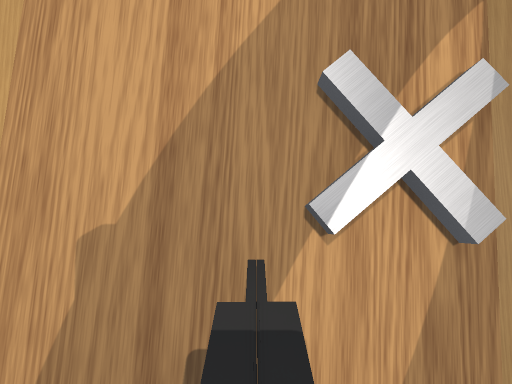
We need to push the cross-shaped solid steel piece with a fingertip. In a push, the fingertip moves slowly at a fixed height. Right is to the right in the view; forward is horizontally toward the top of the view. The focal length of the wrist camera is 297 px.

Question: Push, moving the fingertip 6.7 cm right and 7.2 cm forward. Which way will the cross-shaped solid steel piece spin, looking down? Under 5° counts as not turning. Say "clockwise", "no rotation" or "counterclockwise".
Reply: clockwise

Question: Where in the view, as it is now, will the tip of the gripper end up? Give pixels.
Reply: (378, 136)
